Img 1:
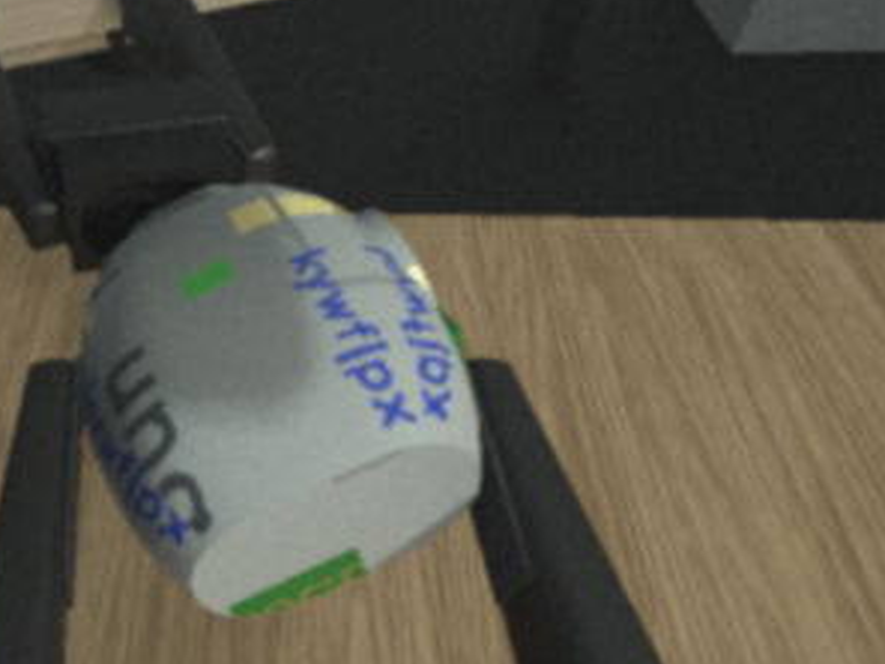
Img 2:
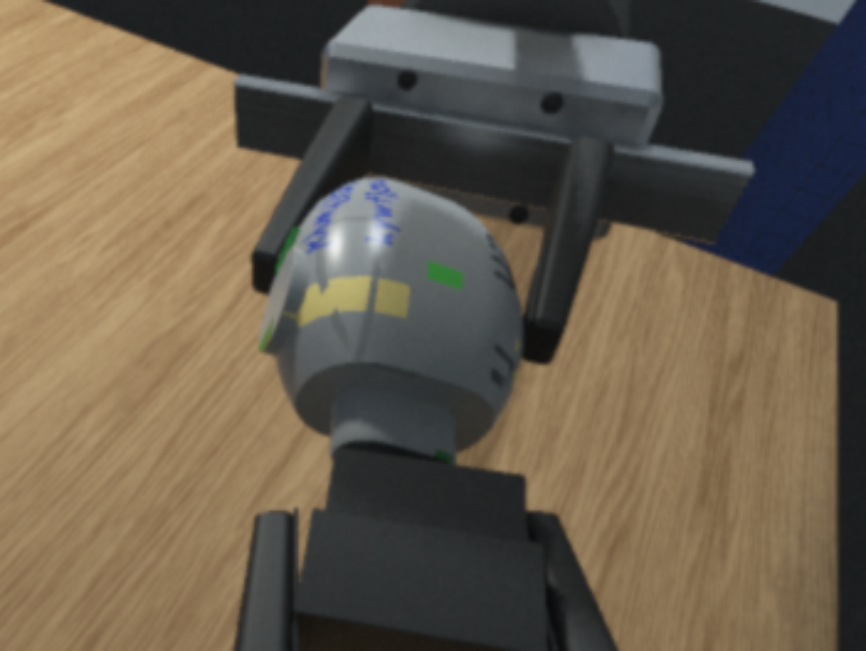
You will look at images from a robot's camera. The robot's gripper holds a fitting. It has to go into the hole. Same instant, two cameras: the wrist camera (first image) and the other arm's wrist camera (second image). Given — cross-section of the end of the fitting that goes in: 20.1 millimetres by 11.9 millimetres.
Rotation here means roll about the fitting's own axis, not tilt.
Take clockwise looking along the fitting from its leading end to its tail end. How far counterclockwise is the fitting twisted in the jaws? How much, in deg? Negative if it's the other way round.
-21.8

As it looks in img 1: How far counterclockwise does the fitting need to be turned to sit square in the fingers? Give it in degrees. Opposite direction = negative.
-21.8

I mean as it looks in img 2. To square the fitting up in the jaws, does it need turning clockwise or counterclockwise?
counterclockwise
